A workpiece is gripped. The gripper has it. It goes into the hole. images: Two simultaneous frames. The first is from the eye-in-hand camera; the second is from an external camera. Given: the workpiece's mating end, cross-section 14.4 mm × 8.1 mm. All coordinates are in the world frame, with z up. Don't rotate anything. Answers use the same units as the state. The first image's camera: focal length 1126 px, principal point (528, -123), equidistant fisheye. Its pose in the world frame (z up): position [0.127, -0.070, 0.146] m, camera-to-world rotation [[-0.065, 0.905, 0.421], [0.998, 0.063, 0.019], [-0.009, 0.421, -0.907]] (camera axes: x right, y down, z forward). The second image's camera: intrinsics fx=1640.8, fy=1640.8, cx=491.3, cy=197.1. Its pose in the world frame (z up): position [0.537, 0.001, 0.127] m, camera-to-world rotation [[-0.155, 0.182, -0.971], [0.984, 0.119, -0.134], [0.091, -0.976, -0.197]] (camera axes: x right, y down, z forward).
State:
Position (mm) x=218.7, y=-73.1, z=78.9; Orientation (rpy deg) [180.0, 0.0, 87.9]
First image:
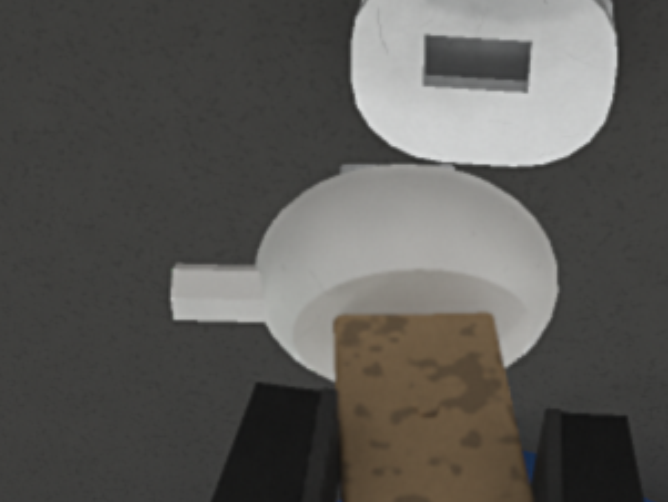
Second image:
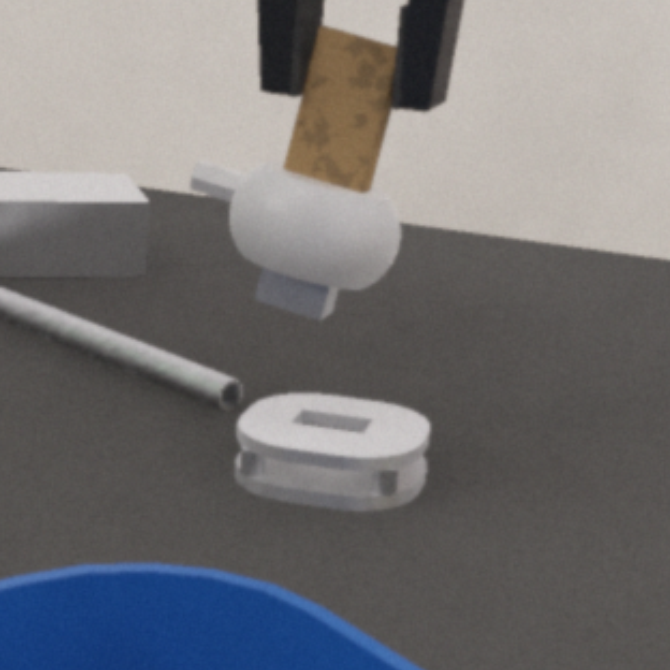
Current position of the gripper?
x=218.7, y=-73.1, z=78.9
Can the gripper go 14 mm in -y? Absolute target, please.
x=218.7, y=-87.1, z=78.9
